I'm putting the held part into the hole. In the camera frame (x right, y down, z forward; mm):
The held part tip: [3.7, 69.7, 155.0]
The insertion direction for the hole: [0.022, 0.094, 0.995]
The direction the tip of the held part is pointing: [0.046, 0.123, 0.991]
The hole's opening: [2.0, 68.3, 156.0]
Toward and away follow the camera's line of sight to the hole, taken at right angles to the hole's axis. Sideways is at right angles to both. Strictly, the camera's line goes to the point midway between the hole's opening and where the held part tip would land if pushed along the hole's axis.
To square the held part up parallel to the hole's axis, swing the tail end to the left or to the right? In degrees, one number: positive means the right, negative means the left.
+1.4

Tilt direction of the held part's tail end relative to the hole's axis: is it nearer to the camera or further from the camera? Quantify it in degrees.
nearer, 1.7°

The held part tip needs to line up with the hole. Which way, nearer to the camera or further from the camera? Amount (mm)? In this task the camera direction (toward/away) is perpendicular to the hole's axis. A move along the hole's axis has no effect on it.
nearer, 1 mm

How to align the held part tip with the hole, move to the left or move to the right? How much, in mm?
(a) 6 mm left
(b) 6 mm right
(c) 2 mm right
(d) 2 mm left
d
